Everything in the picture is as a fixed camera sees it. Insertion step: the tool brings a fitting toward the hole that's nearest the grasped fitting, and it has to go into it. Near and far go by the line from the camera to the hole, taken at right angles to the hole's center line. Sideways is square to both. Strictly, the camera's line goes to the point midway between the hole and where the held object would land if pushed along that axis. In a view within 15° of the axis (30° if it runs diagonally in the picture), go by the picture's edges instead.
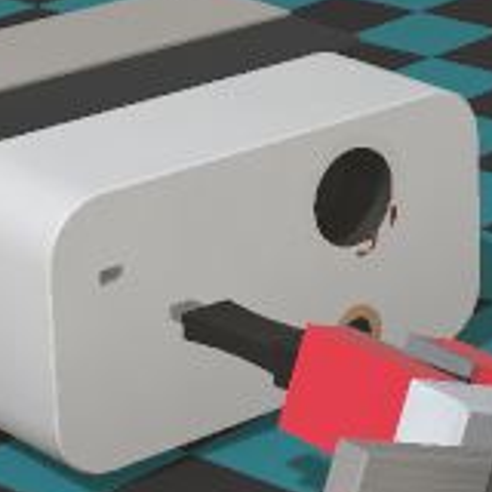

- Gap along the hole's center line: 23.8 mm
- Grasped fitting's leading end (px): (181, 309)
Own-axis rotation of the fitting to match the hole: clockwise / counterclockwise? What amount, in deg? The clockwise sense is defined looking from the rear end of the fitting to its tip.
Unclear from this view: probably between 8° clockwise and 26° counterclockwise. I'd look again from closer, or from another side.
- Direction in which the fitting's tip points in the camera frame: [-0.67, -0.12, 0.73]
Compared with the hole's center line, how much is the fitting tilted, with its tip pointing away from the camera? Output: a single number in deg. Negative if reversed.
2
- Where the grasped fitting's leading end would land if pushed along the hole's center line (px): (97, 271)
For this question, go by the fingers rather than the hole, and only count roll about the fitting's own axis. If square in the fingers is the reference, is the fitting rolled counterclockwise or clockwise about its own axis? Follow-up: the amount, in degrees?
Can't tell exactly from this view: somewhere between 6° clockwise and 28° counterclockwise. A closer look or another angle would help.
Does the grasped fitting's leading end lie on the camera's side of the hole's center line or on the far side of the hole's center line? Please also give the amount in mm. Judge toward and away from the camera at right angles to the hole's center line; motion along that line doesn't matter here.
3.1 mm to the camera's side
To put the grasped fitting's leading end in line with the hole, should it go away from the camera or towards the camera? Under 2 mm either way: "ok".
Away
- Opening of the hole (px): (111, 275)
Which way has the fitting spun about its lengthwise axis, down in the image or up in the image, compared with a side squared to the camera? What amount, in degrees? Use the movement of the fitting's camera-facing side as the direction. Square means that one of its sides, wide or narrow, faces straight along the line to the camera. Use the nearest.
Can't tell exactly from this view: somewhere between 16° down and 50° down. I'd look again from closer, or from another side.
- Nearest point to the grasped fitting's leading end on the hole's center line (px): (194, 313)
